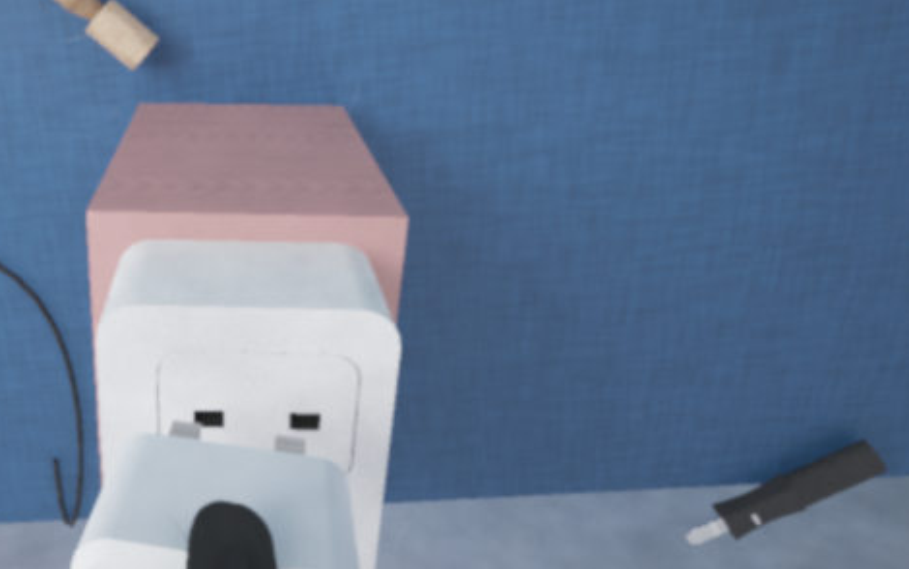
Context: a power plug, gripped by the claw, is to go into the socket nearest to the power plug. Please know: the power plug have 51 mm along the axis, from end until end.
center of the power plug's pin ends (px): (237, 436)
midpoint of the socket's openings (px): (256, 420)
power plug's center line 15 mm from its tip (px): (231, 478)
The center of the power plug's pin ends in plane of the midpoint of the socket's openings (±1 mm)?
no
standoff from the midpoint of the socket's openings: 0.0100 m
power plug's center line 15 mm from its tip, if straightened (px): (238, 489)
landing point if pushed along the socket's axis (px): (237, 406)
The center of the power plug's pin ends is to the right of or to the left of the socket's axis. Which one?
left
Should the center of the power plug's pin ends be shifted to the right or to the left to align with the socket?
right
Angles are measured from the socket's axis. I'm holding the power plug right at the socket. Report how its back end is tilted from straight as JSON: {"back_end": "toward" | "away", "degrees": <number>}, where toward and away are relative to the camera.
{"back_end": "toward", "degrees": 9}
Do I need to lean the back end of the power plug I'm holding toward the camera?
No.
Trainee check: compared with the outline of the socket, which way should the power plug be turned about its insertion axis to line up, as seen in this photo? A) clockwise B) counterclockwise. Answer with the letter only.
B
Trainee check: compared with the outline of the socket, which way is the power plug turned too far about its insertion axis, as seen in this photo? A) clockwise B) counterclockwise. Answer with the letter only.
A
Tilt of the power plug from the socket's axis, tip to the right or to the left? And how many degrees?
5° right
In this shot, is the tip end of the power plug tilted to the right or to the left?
It's tilted to the right.
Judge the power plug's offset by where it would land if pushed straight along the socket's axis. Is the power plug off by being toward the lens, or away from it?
Toward the lens, 4.0 mm.
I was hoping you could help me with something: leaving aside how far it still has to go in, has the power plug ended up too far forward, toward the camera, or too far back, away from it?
forward
